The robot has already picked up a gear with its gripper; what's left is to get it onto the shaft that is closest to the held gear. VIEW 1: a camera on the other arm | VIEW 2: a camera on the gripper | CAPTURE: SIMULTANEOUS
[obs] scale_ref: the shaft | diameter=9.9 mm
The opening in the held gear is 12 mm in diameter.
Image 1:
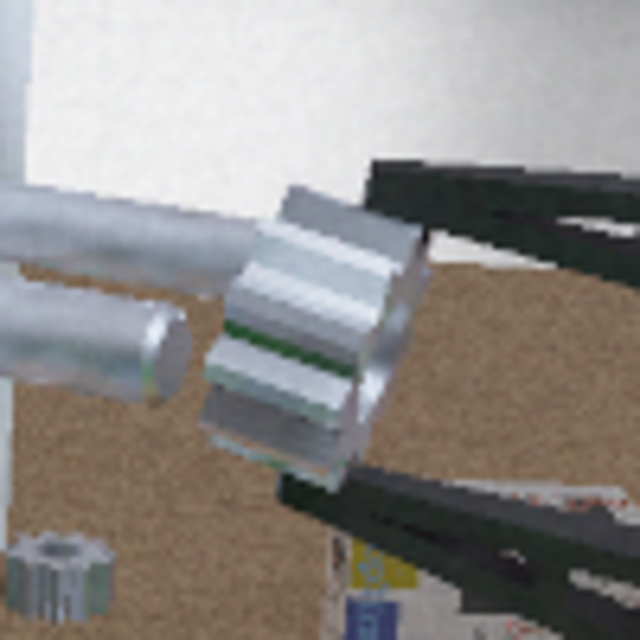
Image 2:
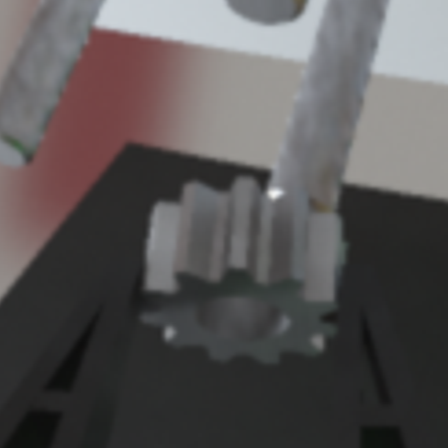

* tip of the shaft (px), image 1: (172, 358)
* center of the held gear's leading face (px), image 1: (255, 312)
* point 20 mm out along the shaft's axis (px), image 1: (367, 394)
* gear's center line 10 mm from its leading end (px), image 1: (352, 348)
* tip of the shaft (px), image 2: (296, 215)
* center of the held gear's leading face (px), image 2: (248, 234)
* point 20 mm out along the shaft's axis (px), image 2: (260, 344)
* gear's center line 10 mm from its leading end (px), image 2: (242, 298)
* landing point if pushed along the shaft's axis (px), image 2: (260, 194)
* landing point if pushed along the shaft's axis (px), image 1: (195, 302)
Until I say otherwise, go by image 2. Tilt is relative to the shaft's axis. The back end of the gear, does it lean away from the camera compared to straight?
No
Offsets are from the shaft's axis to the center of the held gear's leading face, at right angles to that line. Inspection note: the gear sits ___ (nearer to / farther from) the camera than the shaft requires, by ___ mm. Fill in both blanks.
Nearer to, 3 mm
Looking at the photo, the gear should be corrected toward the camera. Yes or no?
No
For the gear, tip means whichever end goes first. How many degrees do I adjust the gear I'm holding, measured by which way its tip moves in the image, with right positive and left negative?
10°
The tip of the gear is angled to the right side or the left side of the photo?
It is angled to the left side.
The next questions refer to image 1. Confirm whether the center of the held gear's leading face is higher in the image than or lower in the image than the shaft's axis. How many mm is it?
higher, 6 mm
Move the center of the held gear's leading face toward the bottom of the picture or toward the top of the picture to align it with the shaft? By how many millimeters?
down, 6 mm
